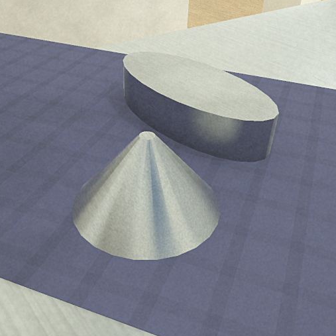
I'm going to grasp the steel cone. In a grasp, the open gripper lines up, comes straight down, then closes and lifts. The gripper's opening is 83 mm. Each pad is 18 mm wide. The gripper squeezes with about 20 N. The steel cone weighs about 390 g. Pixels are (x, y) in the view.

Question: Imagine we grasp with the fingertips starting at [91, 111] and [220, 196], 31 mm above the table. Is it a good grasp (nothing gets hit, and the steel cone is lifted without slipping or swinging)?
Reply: No
